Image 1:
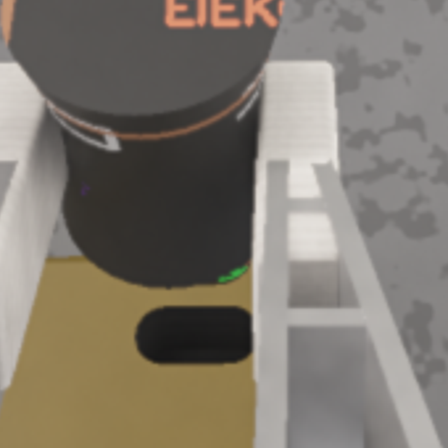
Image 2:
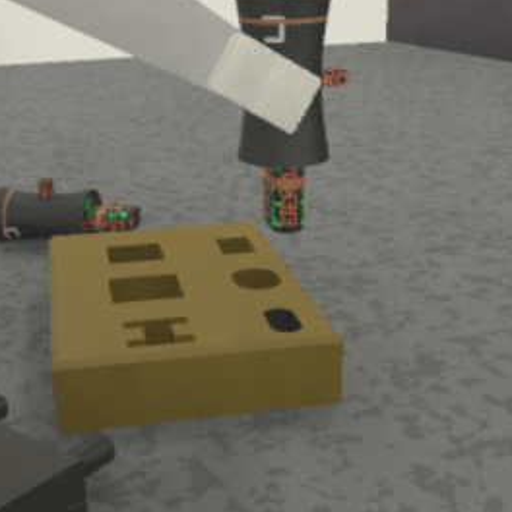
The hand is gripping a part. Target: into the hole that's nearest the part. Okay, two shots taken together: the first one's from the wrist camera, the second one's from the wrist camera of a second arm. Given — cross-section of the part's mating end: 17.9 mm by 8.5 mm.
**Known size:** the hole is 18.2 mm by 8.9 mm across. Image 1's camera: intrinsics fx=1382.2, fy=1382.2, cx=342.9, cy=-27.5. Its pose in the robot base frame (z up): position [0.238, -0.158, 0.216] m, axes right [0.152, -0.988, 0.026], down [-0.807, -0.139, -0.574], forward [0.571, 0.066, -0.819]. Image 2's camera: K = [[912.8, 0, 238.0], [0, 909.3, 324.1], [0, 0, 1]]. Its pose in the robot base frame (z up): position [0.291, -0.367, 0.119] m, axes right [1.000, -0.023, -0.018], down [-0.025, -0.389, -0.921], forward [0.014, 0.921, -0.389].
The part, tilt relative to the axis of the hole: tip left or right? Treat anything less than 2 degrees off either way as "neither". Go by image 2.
neither

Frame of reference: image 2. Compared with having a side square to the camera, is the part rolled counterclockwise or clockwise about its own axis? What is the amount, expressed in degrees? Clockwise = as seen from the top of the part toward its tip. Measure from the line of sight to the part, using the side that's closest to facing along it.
counterclockwise, 14 degrees

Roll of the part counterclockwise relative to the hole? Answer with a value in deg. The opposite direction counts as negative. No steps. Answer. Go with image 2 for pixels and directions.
0
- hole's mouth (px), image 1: (197, 334)
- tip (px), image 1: (184, 255)
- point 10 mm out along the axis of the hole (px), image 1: (193, 309)
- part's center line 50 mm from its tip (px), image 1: (151, 53)
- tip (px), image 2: (283, 224)
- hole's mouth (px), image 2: (282, 319)
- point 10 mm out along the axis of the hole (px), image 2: (282, 286)
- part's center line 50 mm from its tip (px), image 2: (283, 30)
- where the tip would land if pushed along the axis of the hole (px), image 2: (283, 319)
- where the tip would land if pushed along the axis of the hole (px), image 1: (197, 333)

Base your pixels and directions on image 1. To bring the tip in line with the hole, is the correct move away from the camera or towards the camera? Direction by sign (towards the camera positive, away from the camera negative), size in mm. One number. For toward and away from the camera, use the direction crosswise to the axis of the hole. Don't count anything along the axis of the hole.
0
